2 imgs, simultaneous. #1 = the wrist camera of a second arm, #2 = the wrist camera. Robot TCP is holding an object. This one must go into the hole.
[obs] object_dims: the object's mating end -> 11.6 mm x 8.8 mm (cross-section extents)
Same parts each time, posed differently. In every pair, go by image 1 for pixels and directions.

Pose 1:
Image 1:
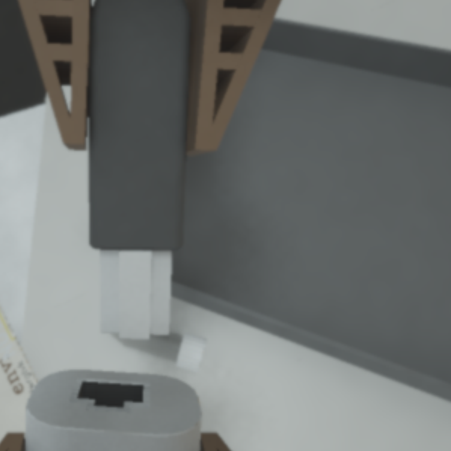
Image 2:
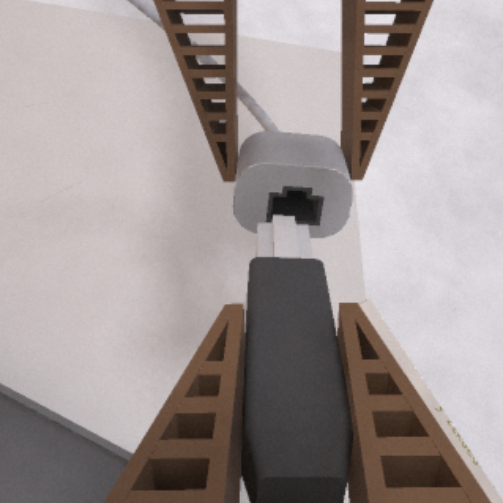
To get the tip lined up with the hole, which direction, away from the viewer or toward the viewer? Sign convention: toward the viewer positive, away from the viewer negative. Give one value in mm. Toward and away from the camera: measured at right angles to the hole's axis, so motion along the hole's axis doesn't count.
-2.1
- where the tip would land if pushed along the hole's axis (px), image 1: (131, 398)

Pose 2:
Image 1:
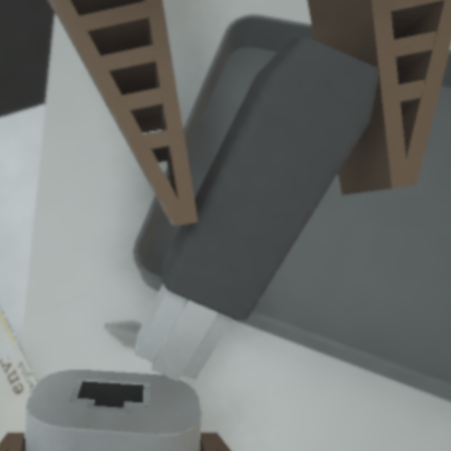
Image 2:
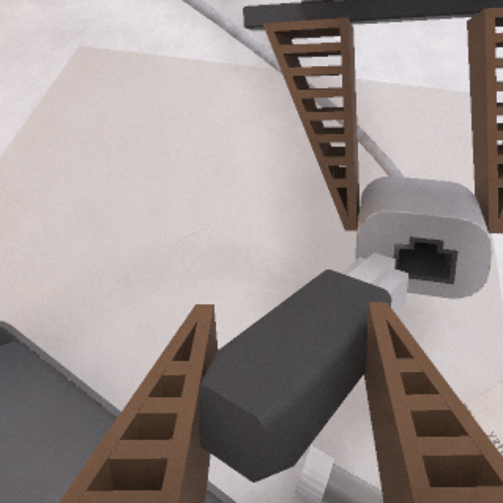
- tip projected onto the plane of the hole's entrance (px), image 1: (163, 394)

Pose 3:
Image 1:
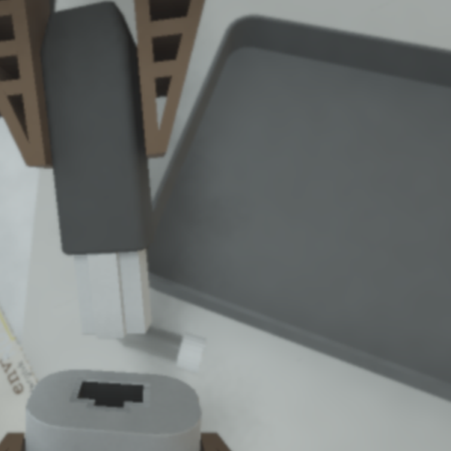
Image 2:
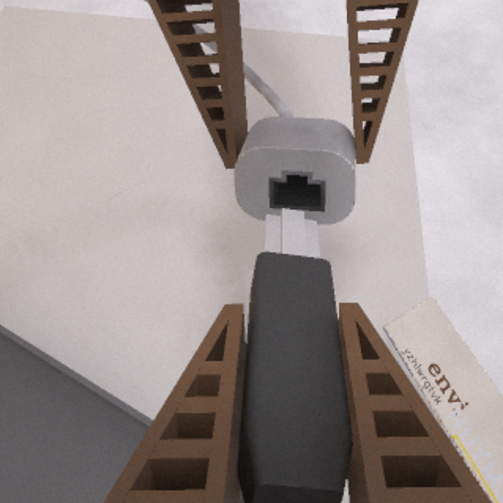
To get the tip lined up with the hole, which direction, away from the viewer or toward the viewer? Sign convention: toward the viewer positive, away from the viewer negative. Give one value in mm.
1.4
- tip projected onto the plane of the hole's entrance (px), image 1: (115, 388)

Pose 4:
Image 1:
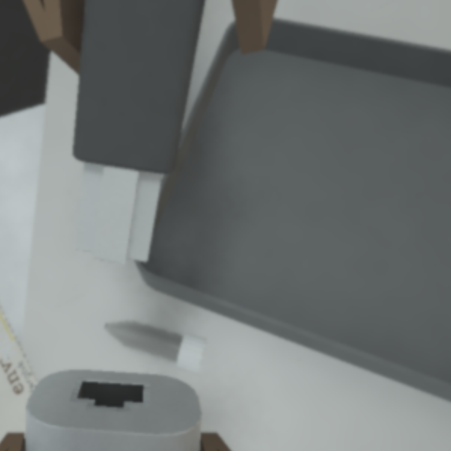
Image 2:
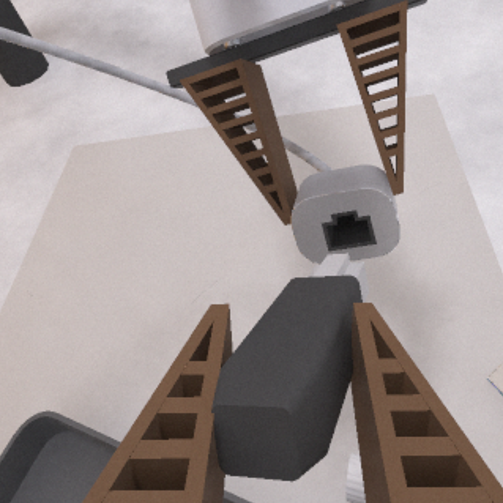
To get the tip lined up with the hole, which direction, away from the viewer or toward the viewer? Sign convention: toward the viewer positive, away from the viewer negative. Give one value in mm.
-4.4
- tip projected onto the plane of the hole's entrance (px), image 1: (109, 403)

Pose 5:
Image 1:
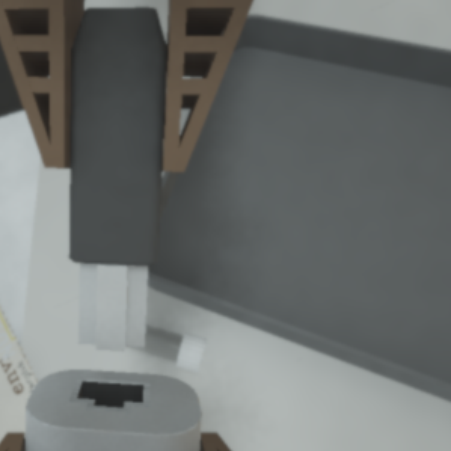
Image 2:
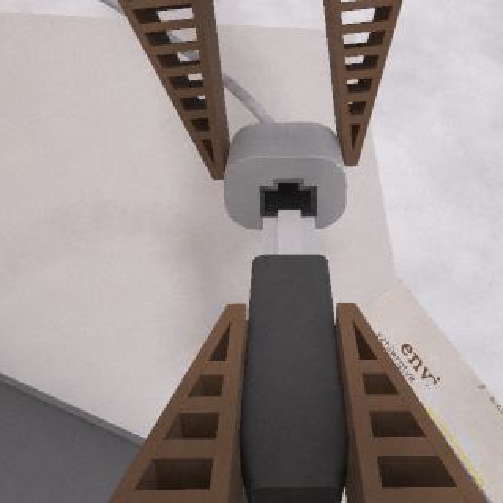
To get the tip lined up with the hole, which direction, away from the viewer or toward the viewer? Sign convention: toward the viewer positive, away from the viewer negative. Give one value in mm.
0.0
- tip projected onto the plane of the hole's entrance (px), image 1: (111, 391)
